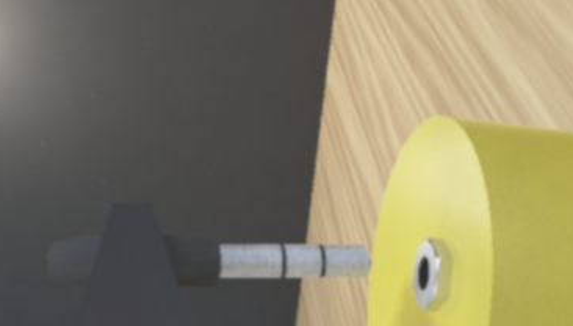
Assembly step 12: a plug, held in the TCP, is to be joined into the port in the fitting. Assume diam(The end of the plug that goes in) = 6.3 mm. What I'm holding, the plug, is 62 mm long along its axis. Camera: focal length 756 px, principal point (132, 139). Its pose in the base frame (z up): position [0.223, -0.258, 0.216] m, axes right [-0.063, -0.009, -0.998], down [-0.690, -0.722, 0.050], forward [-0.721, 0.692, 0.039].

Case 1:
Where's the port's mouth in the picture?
(423, 273)

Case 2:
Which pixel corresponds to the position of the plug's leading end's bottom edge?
(369, 272)

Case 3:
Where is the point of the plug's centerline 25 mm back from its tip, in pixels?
(240, 261)

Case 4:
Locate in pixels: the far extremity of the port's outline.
(418, 272)

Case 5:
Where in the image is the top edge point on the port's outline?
(425, 255)

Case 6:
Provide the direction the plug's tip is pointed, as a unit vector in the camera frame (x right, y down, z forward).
[1.00, 0.00, 0.00]

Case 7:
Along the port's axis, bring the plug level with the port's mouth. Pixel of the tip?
(427, 268)

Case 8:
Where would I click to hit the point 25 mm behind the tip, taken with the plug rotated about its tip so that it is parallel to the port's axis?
(240, 244)

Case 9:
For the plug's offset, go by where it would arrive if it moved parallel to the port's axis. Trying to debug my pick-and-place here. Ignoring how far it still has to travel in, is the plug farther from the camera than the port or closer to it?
Closer

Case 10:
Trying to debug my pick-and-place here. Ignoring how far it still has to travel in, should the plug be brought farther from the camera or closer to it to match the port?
Farther

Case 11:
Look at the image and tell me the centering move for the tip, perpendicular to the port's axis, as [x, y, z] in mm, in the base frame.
[-2.0, 0.3, 0.2]

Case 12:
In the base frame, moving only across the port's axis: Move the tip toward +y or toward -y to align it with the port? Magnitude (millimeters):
+y, 0.3 mm

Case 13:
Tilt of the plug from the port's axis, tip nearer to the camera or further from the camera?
Further

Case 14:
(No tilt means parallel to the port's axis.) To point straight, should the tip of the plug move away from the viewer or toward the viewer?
toward

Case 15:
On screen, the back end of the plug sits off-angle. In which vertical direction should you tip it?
Up

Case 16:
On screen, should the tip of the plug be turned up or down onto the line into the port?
down

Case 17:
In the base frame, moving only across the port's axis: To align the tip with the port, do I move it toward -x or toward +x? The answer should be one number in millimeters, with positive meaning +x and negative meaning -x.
-2.0

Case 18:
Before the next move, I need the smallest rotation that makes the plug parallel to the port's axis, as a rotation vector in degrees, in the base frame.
[-7, 3, 0]

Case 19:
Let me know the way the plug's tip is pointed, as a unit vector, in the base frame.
[-0.06, -0.01, -1.00]
